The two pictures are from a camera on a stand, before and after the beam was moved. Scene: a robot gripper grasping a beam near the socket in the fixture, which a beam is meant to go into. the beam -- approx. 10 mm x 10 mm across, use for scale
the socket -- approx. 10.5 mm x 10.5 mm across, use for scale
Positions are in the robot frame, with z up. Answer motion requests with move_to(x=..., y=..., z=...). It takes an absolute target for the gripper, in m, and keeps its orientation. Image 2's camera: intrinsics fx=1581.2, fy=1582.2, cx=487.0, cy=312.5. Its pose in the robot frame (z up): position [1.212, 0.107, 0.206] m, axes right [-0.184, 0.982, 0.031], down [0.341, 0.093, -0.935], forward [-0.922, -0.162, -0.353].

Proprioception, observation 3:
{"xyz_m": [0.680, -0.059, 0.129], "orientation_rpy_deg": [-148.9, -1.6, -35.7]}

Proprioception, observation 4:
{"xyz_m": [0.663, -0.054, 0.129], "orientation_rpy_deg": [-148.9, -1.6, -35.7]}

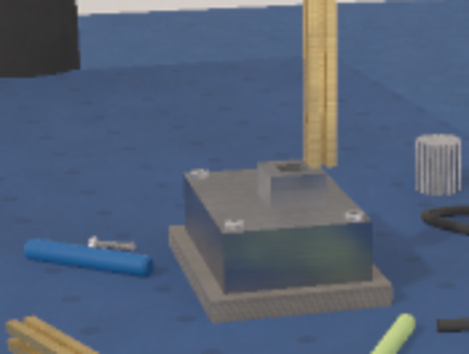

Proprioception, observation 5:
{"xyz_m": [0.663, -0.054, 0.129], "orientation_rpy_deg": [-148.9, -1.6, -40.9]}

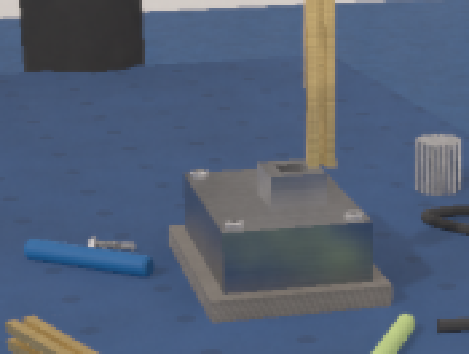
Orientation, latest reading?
[-148.9, -1.6, -40.9]
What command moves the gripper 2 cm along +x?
move_to(x=0.683, y=-0.054, z=0.129)
